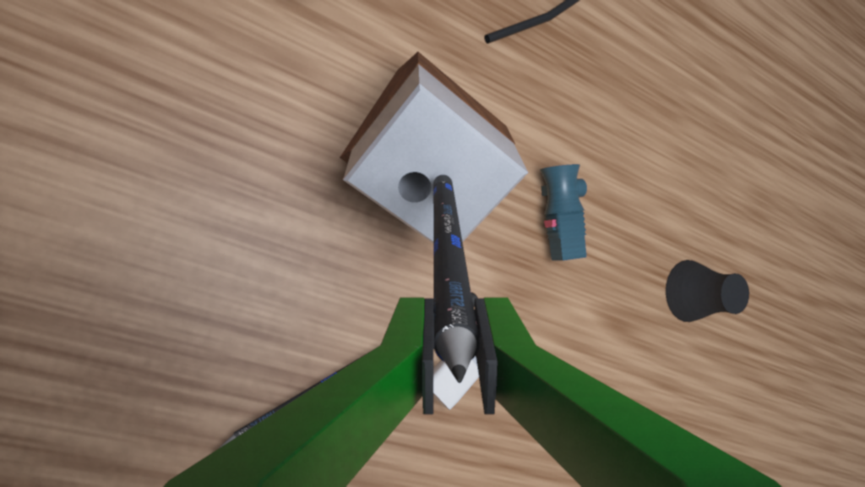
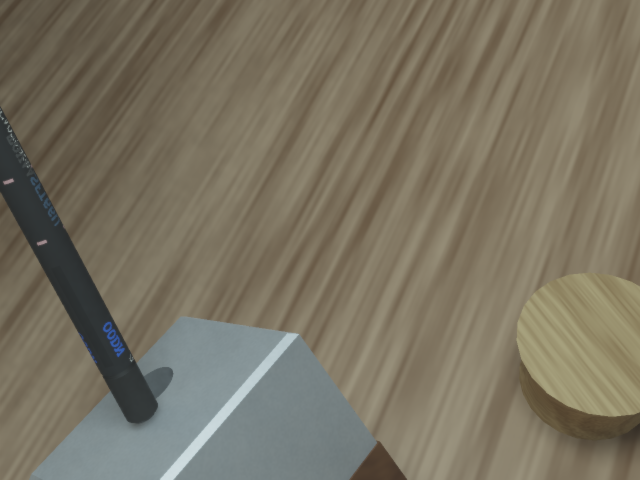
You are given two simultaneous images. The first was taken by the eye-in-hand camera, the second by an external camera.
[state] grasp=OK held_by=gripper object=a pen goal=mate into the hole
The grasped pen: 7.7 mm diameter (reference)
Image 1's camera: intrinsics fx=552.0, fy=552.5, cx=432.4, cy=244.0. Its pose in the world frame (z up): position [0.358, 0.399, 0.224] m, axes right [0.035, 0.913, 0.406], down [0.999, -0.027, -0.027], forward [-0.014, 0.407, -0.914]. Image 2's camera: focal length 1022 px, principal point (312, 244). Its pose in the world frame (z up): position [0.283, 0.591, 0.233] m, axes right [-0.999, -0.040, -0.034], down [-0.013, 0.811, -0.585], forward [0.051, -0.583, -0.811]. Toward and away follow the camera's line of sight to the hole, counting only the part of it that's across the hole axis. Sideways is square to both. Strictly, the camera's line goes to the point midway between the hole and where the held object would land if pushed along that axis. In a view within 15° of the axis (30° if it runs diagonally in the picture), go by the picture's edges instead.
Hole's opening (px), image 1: (414, 187)
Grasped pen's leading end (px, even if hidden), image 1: (442, 183)
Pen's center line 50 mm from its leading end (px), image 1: (445, 216)
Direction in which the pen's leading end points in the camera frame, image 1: [0.00, -0.31, 0.95]
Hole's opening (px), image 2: (149, 387)
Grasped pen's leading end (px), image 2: (143, 414)
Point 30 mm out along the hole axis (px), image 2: (70, 292)
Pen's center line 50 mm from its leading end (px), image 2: (41, 226)
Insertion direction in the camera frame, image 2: [0.51, 0.75, 0.42]
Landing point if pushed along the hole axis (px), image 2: (145, 416)
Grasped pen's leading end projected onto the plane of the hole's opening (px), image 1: (442, 182)

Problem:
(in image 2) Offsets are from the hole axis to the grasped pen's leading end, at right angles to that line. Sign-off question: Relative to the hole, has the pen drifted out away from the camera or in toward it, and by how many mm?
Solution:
In toward the camera, 10.1 mm

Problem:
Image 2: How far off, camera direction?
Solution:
10.1 mm too close to the camera.

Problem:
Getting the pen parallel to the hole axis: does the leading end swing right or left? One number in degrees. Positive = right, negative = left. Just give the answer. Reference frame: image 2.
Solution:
10

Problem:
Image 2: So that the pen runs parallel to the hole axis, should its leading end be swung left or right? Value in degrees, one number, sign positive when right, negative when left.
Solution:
10

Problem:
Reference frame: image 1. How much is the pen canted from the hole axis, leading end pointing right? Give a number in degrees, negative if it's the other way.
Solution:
1

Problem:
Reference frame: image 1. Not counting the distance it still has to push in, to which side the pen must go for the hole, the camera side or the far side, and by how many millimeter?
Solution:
To the far side, 1.1 mm.

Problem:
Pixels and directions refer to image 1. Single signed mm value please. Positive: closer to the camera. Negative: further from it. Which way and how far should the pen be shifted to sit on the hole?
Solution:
-1.1
